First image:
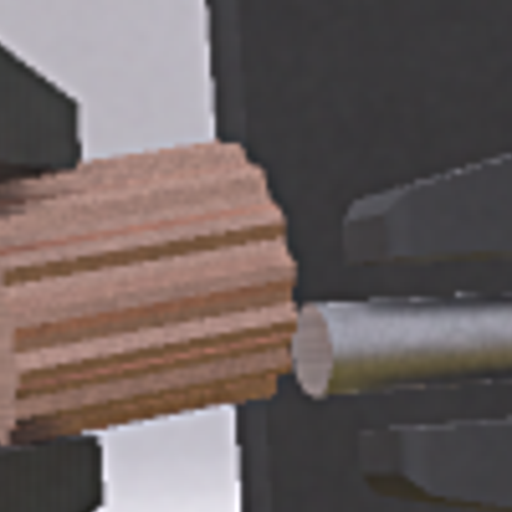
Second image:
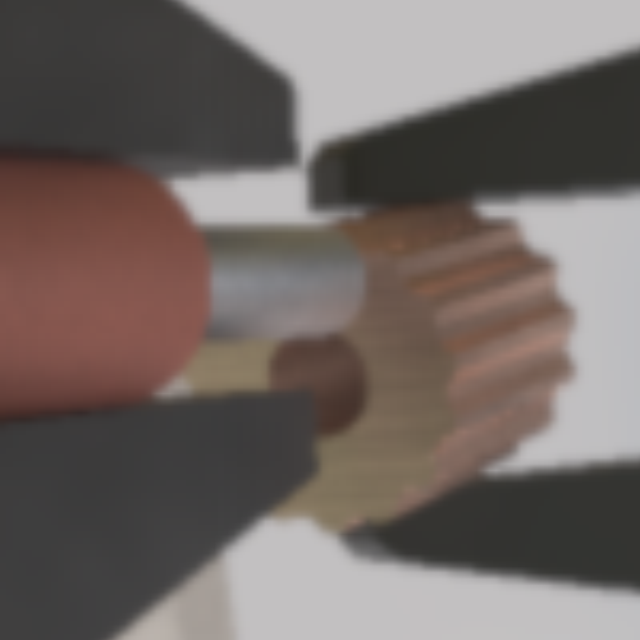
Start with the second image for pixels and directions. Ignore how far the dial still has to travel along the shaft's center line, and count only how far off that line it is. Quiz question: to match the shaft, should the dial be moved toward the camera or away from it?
Toward it
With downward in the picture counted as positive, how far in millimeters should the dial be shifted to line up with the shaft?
-6.5 mm
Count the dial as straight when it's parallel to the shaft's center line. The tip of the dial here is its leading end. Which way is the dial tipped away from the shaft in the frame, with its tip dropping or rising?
dropping
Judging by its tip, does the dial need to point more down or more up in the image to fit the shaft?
up
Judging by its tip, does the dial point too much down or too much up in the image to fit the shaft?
down
